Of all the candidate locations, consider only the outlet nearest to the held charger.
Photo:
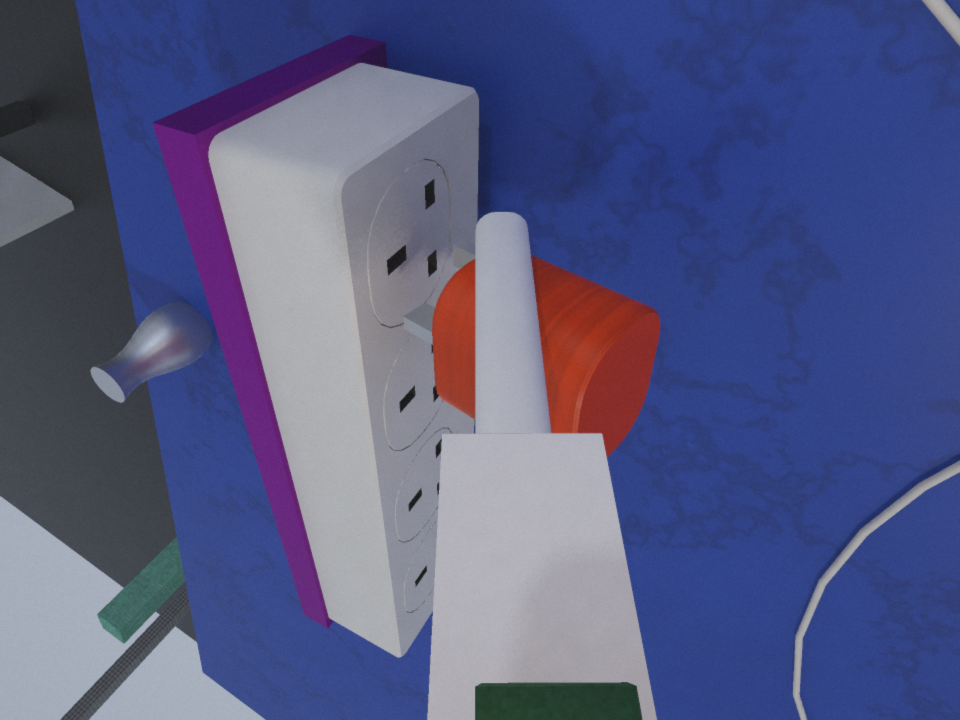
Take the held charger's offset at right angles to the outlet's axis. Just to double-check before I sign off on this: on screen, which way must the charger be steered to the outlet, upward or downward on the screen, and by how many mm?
Upward, 12.2 mm
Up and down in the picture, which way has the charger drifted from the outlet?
Down
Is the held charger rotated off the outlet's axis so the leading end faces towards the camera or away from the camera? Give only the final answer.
away
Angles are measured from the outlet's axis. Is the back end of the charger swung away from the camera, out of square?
No
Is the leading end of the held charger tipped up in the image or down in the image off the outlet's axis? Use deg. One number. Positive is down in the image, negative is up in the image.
-6
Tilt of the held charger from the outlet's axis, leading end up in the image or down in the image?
up
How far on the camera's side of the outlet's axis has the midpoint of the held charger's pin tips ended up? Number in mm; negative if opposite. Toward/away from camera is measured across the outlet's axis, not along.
0.0
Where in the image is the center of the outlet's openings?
[412, 246]
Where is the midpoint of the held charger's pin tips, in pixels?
[433, 302]
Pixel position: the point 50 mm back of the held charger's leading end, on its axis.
[592, 385]
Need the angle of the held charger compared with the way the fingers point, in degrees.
49 degrees
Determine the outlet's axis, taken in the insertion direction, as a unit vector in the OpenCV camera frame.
[-0.88, -0.33, 0.35]
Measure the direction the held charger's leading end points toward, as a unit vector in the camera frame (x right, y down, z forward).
[-0.76, -0.42, 0.50]
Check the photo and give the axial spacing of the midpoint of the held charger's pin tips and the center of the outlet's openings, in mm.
11.1 mm
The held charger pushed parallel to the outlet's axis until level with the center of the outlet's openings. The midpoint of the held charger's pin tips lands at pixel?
[398, 289]
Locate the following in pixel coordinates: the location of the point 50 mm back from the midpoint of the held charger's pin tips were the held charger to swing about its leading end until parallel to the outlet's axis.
[612, 365]
